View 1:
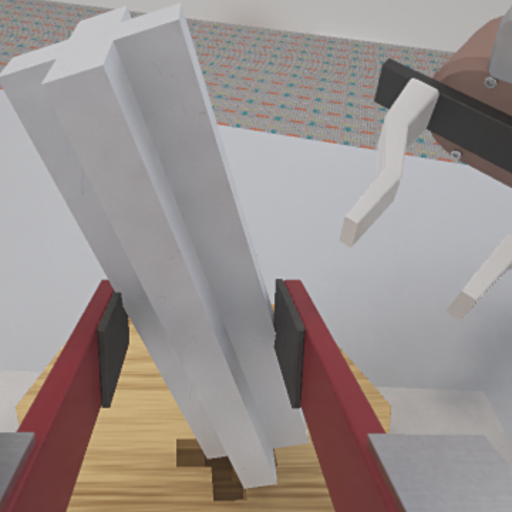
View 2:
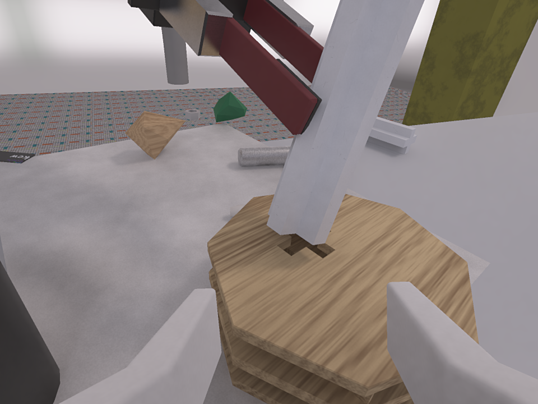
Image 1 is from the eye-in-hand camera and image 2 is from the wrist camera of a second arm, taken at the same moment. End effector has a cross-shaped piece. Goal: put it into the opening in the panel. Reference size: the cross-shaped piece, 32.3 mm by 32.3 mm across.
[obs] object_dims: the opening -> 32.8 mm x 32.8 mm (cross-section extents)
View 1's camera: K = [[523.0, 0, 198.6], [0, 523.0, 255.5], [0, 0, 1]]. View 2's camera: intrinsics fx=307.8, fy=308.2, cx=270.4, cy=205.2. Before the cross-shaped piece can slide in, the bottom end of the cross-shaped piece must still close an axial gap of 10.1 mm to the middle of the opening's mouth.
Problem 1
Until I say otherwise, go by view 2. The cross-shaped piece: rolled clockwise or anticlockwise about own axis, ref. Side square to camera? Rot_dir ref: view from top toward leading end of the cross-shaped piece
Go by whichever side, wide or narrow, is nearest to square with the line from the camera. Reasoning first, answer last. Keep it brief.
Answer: Across its leading end, its midline runs from [274, 214] to [319, 244]
Square to the camera, that would run from [265, 216] to [325, 239]
So it's rolled about 35° clockwise
Answer: clockwise

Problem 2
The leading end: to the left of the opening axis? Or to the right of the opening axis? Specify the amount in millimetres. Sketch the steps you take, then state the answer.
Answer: Leading end at [295, 228], opening at [305, 237]
Gap along the axis ≈ 10.1 mm
Pushed straight in, it lands at [292, 243]
Its miss has a component of 11.3 px to the left
Scale that way ≈ 1.89 px/mm
Offset = 11.3 / 1.89 = 6.0 mm
Answer: left, 6.0 mm

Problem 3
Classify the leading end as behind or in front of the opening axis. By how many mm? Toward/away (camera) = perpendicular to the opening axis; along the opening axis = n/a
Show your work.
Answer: View 2: leading end at [295, 228], opening at [305, 237]
View 1: leading end at [256, 436], opening at [225, 452]
Let g be the gap along the axis, d the offset away from view 2's camera, and s the offset to the right in view 2
s ≈ -6.0 mm
In view 2 it looks 4.0 mm out along the axis: 0.79 g + 0.61 d + 0.01 s = 4.0
In view 1 it looks 6.3 mm out along the axis: 0.54 g - 0.64 d + 0.55 s = 6.3
Solving: g = 10.1 mm, d = -6.5 mm
Answer: in front, 6.5 mm

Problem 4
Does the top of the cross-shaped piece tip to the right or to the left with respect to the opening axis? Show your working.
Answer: Leading end at [295, 228]
50 mm back along its center line: [330, 131]
If it were straight, that would be at [308, 132]
The difference has a component of 22.2 px to the right
At about 2.29 px/mm, that's 22.2 / 2.29 = 9.7 mm
Its top leans asin(9.7 / 50) = 11° that way, so its leading end points to the left
Answer: right

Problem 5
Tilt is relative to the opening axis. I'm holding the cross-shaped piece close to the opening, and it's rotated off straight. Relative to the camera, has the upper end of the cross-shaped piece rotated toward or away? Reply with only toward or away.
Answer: away
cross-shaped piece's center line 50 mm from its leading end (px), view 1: [213, 334]
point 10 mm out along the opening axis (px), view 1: [228, 434]
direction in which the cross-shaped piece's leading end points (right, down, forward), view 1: [0.29, 0.74, 0.61]
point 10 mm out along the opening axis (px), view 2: [307, 223]
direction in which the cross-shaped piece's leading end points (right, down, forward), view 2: [-0.31, 0.91, 0.29]
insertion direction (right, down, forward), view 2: [-0.07, 0.84, 0.54]
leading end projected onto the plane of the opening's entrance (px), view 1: [252, 454]

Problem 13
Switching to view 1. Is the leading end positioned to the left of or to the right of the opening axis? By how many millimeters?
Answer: right, 8.6 mm

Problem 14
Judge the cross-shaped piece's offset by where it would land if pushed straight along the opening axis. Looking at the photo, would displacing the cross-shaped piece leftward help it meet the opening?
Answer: Yes
